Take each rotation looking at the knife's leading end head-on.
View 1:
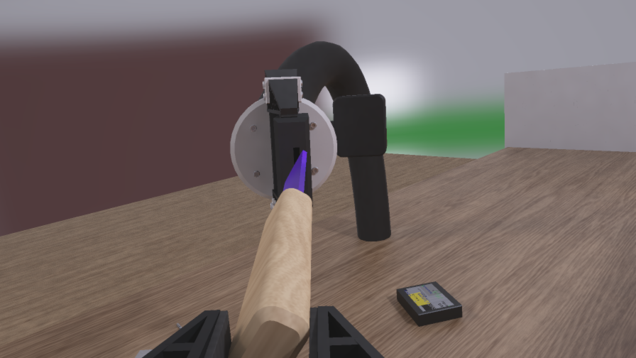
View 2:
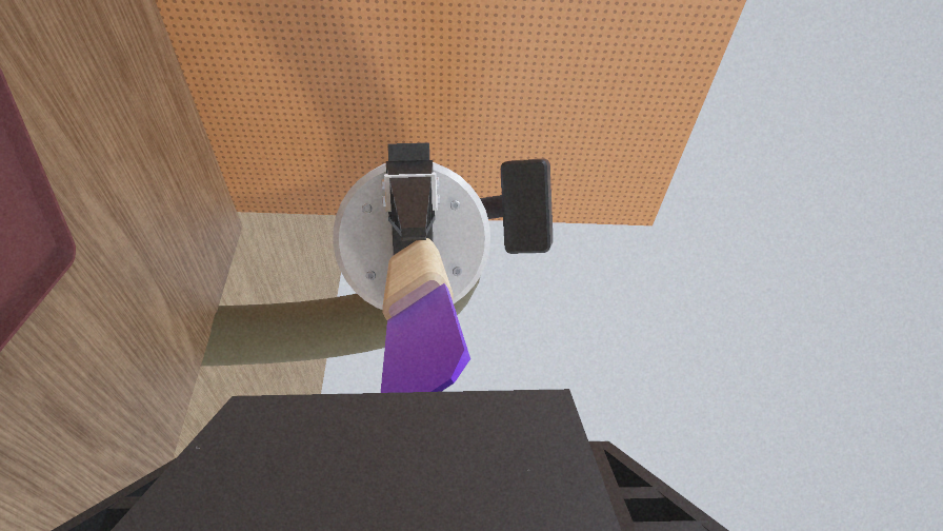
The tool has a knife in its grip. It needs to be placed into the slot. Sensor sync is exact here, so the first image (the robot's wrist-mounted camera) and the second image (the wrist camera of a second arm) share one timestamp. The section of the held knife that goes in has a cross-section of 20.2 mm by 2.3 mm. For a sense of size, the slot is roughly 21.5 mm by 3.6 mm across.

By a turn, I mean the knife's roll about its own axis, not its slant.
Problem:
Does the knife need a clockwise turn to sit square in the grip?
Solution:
Yes
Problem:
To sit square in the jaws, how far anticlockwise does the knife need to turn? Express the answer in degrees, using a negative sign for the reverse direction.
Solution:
-31
